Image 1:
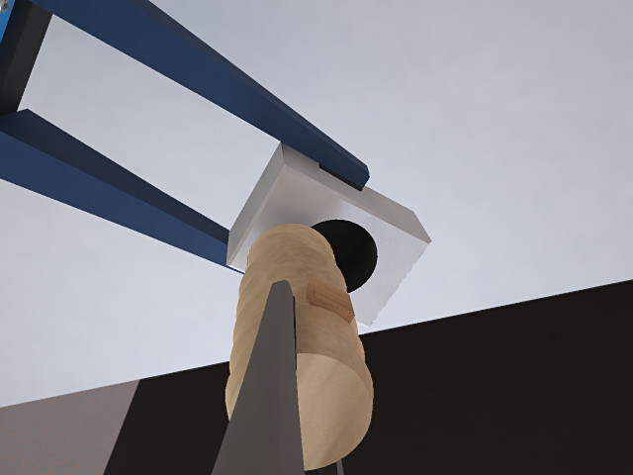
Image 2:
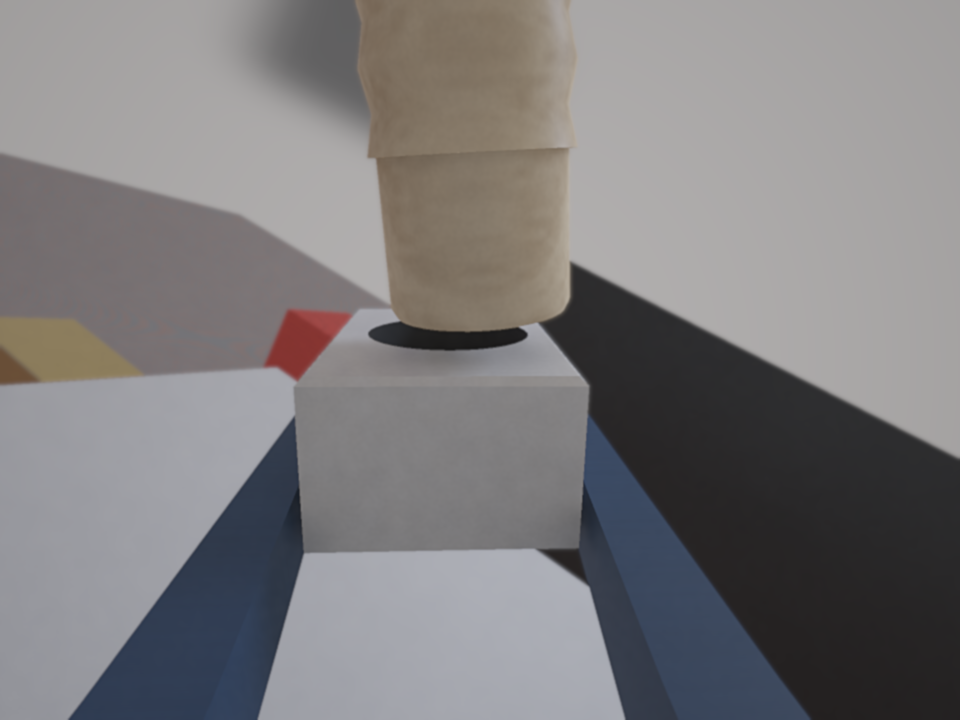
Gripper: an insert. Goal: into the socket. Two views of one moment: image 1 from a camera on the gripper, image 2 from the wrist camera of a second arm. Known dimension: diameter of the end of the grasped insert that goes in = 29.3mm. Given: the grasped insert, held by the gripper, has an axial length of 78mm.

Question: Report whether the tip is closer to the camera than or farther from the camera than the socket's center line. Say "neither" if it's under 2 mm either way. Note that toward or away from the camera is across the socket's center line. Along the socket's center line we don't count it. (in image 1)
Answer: Closer
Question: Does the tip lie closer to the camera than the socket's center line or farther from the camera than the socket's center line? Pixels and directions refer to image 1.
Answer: Closer
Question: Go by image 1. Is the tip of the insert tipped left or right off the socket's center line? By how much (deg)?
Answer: 1° right
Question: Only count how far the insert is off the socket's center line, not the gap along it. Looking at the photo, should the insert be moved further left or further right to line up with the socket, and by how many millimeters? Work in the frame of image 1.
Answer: Further right, 15 mm
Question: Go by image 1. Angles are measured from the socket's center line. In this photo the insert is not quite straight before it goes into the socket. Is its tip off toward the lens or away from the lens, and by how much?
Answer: Away from the lens, 6°
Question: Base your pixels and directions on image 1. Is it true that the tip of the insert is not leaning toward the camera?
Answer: Yes
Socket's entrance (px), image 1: [334, 259]
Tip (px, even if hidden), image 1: [290, 263]
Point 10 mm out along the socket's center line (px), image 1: [338, 273]
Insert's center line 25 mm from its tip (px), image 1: [293, 297]
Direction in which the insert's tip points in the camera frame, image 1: [-0.07, -0.36, 0.93]
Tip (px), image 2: [480, 307]
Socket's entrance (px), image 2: [448, 332]
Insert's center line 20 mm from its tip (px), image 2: [473, 181]
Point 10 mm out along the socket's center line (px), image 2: [448, 280]
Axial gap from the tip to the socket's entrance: 7 mm
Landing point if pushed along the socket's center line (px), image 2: [479, 350]
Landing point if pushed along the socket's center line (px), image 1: [289, 253]
